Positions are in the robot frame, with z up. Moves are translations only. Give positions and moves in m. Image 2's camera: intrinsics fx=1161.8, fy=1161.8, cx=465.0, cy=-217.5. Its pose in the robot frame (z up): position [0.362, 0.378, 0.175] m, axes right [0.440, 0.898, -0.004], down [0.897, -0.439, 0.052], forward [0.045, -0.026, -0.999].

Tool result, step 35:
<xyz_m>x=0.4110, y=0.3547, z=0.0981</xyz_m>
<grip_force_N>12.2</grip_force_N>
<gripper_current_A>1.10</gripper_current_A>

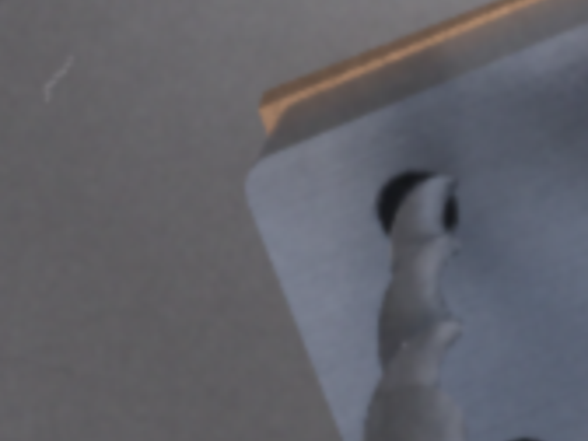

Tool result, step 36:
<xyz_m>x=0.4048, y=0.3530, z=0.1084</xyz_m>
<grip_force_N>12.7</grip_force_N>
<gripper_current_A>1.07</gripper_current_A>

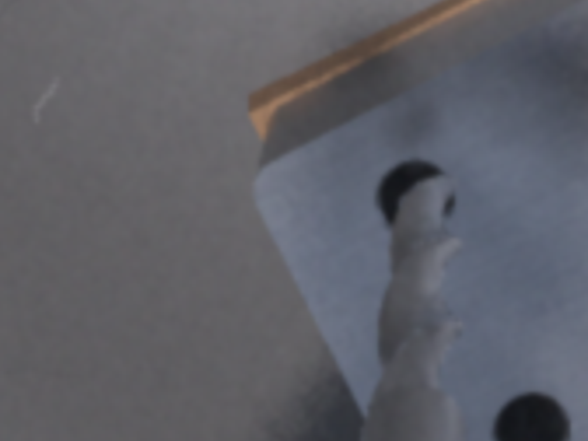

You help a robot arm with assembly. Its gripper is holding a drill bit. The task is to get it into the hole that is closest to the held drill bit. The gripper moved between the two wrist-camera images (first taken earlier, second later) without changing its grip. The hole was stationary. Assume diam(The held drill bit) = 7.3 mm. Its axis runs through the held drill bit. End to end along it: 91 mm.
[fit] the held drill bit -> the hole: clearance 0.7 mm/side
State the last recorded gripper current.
1.07 A

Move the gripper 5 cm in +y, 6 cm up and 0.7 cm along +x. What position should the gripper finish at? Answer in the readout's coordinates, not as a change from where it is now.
x=0.4118, y=0.4030, z=0.1684
